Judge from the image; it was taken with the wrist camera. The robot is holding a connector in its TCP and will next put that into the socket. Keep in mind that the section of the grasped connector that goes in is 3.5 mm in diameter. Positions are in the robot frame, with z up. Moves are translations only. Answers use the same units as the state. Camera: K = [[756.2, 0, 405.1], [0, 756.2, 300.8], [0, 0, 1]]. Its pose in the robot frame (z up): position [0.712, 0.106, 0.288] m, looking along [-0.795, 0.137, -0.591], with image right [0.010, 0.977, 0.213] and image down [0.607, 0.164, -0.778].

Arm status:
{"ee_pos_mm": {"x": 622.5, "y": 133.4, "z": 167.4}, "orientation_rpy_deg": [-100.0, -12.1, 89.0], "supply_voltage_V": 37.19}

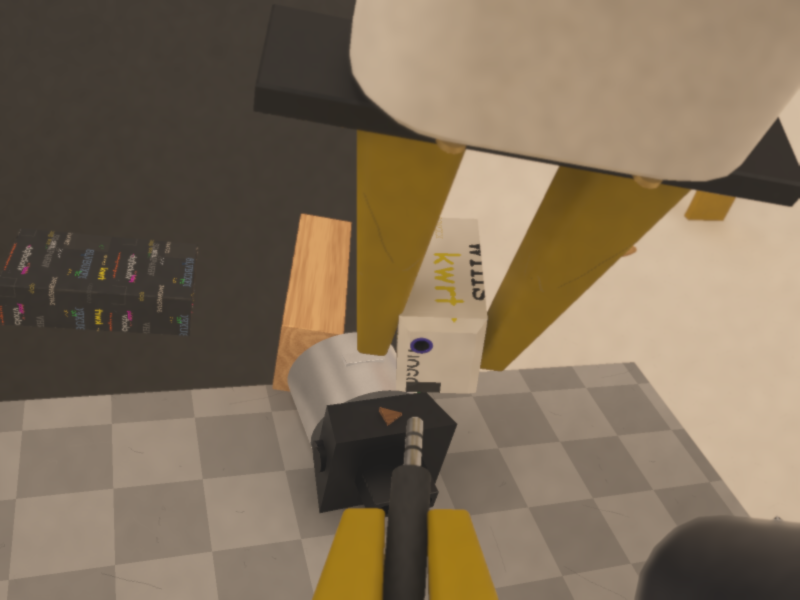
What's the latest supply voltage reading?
37.19 V
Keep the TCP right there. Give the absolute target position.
{"x": 622.5, "y": 133.4, "z": 167.4}
